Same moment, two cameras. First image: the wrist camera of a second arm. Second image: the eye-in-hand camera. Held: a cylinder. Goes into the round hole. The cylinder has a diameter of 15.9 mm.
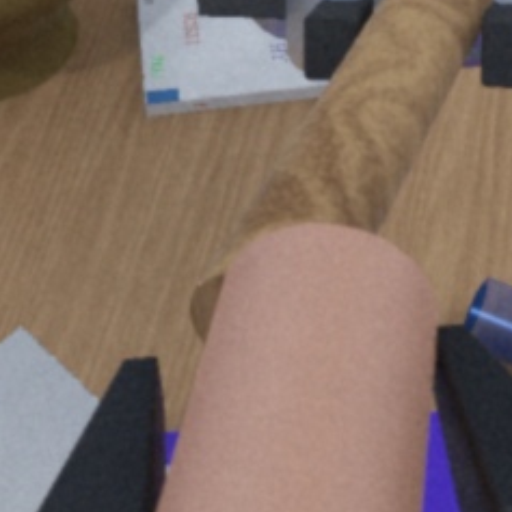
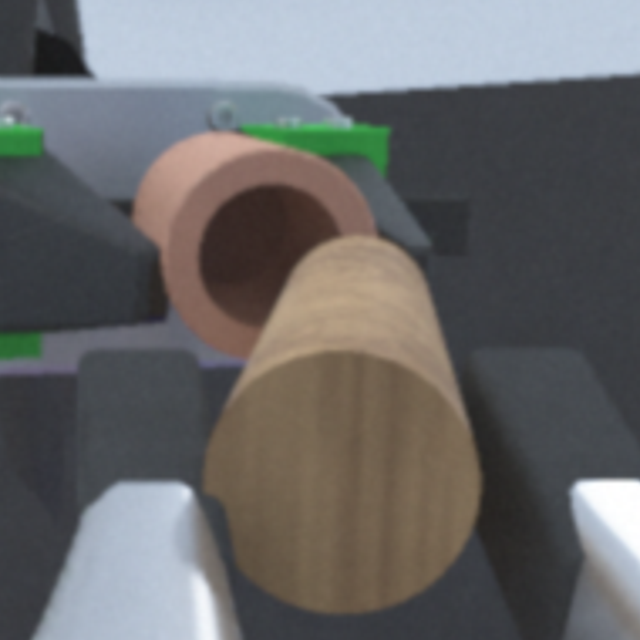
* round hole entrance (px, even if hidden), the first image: (329, 307)
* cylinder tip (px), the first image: (252, 328)
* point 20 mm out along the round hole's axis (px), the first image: (349, 199)
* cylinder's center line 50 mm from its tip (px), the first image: (384, 97)
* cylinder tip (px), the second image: (355, 308)
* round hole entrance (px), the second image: (270, 257)
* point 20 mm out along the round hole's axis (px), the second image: (302, 280)
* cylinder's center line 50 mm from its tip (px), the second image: (348, 386)
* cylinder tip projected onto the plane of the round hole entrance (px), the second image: (352, 305)
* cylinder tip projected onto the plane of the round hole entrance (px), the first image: (249, 339)

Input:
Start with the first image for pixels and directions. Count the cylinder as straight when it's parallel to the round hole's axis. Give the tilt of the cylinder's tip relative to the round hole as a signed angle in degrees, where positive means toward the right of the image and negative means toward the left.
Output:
-12°

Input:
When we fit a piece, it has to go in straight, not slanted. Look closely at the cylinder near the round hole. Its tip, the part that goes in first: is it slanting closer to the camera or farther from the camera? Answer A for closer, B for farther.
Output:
B

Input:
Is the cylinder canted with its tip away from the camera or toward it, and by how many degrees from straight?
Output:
Tip away from the camera, 4°

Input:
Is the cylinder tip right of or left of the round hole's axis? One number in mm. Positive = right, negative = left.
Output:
-7.9

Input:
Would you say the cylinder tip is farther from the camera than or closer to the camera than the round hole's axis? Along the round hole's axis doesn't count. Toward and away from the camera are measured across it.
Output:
farther

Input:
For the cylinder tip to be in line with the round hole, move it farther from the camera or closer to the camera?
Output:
closer

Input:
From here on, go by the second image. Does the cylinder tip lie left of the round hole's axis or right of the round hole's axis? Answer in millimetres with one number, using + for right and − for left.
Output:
9.3
